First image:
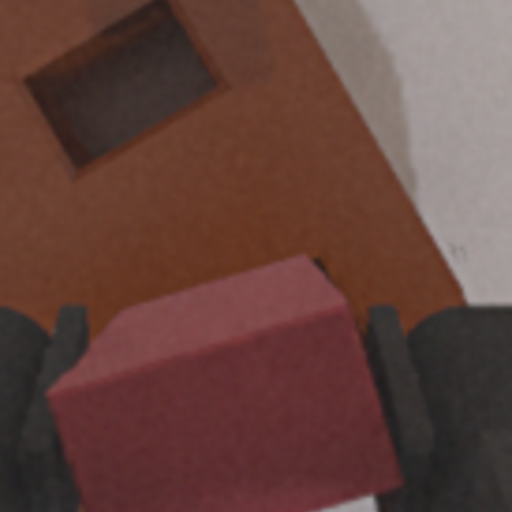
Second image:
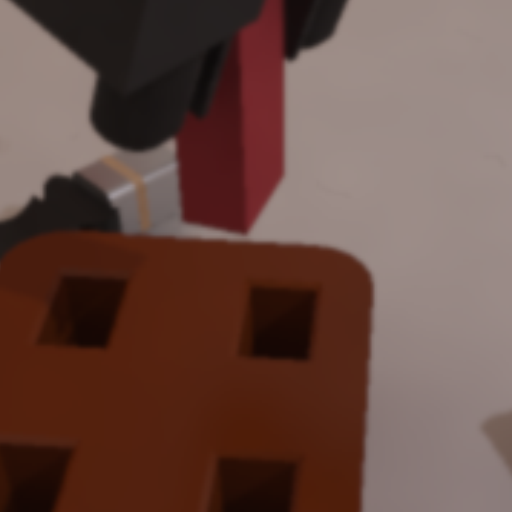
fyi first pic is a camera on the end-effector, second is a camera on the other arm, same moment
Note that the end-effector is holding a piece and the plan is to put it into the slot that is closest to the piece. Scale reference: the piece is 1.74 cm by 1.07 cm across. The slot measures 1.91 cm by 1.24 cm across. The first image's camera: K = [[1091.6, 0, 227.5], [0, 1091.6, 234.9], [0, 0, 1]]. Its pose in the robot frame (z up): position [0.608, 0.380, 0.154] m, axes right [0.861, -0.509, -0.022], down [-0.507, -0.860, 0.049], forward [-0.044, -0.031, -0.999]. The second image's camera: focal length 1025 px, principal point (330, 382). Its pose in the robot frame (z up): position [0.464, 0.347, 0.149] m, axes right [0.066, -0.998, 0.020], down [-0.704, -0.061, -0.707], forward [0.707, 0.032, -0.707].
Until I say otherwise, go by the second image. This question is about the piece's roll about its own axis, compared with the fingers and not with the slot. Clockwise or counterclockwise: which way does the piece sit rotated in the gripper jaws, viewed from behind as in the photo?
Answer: Counterclockwise
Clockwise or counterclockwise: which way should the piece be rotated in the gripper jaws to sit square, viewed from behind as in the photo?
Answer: Clockwise
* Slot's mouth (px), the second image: (277, 317)
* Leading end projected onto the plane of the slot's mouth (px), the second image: (241, 321)
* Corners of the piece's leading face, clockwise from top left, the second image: (223, 165), (284, 177), (247, 237), (181, 223)
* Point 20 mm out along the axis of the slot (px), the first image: (279, 376)
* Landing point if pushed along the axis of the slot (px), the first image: (234, 305)
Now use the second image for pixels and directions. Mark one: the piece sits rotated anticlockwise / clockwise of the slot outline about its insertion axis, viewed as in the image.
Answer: clockwise
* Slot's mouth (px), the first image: (274, 345)
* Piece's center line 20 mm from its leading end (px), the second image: (229, 84)
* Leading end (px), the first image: (230, 337)
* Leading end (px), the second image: (234, 200)
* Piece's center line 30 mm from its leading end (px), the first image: (227, 404)
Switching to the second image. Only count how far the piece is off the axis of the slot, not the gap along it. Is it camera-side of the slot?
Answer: Yes.
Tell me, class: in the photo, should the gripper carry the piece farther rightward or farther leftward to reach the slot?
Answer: It should carry it farther rightward.
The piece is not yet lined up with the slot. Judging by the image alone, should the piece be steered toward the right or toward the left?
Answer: Toward the right
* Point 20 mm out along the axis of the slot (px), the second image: (275, 226)
